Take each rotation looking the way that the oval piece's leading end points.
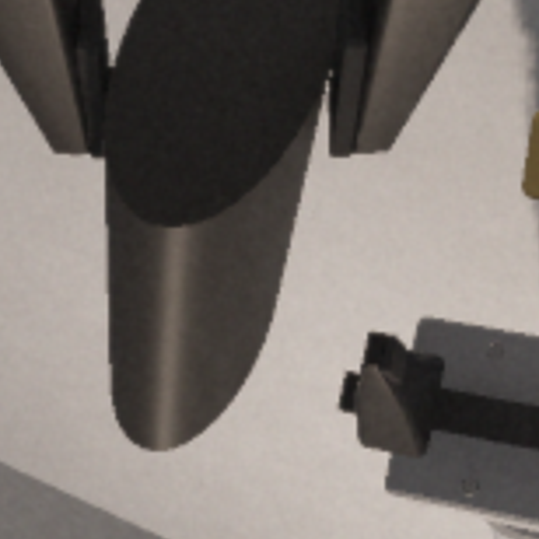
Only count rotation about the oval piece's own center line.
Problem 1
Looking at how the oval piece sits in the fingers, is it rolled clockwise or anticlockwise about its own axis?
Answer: clockwise

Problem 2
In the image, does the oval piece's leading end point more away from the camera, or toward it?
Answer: away
